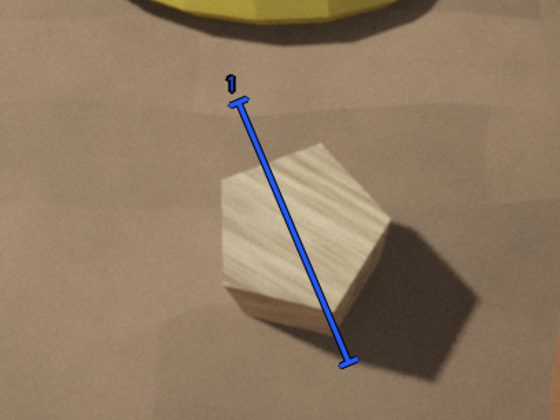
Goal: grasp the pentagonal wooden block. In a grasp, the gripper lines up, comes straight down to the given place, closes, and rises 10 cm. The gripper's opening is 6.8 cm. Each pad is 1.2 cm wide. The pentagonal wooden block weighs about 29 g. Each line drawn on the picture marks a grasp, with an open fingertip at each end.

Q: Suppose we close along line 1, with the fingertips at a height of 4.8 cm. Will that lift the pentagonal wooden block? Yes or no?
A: No
